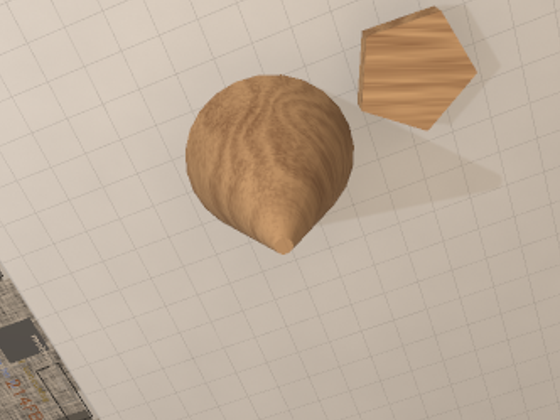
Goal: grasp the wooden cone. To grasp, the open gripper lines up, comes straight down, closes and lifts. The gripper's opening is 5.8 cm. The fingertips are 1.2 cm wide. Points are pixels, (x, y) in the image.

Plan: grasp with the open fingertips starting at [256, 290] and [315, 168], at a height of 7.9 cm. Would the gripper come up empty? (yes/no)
no
